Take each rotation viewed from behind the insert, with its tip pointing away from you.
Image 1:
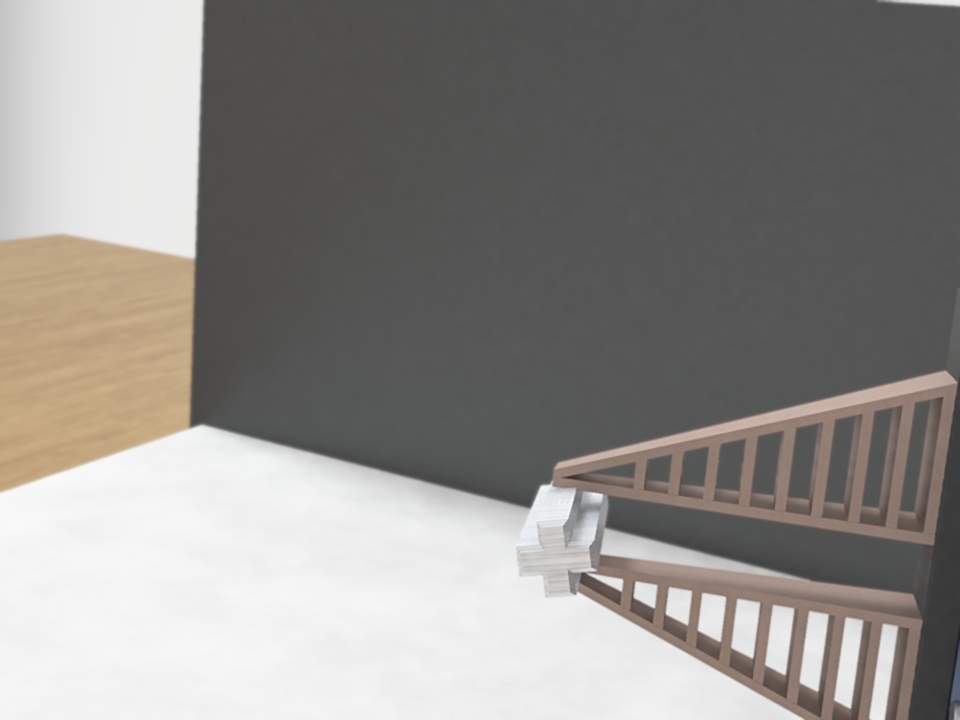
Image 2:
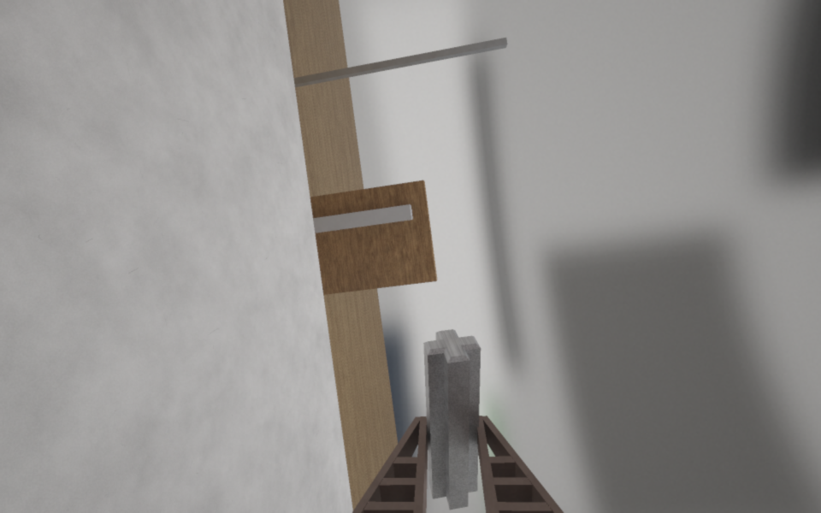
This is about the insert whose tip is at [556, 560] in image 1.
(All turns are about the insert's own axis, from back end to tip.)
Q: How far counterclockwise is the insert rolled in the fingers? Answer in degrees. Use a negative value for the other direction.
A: -12

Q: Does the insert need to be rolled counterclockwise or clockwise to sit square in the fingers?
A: Counterclockwise

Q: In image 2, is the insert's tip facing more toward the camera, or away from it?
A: Toward
